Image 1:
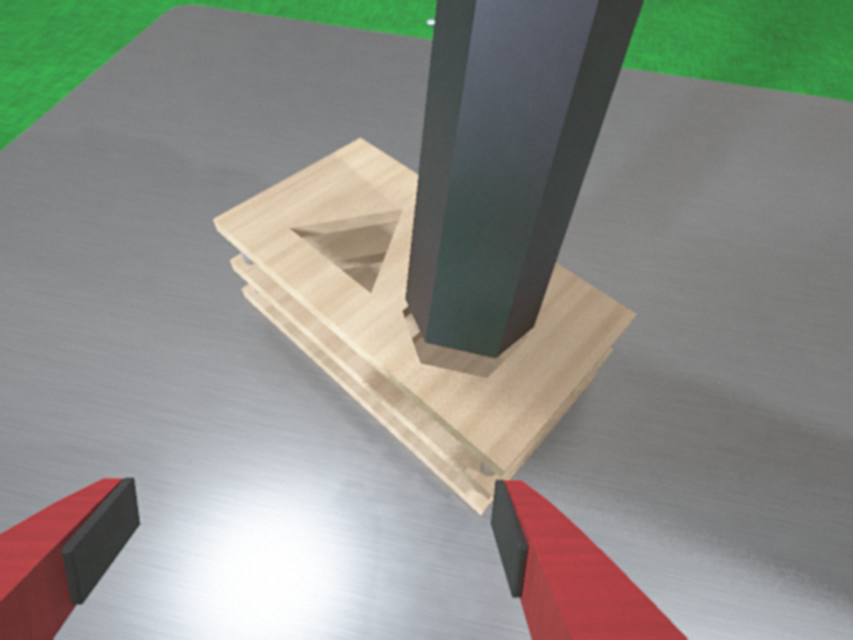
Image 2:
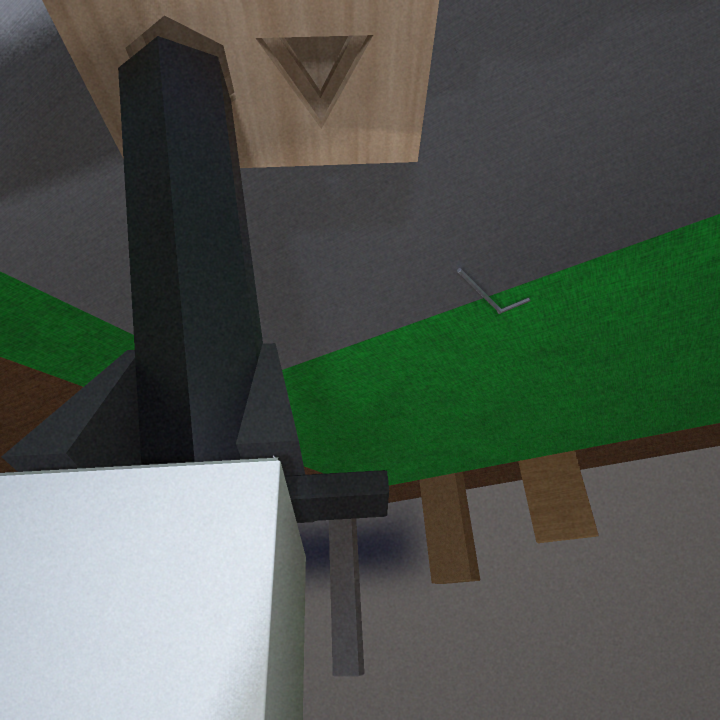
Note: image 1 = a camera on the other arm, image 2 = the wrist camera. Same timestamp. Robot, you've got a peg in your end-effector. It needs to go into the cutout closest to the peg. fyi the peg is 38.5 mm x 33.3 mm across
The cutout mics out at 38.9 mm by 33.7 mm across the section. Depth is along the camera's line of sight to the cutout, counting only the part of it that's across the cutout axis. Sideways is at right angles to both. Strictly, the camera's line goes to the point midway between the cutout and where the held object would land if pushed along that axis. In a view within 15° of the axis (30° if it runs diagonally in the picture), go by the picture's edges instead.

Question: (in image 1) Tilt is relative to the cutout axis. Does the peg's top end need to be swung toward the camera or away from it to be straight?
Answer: The top end needs to be swung toward the camera.
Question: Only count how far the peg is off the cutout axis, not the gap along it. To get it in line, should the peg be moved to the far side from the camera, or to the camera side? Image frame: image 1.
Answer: To the far side from the camera, 1 mm.
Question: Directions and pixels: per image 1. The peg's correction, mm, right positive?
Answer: -1 mm
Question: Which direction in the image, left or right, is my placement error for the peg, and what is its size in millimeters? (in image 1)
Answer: Right, 1 mm
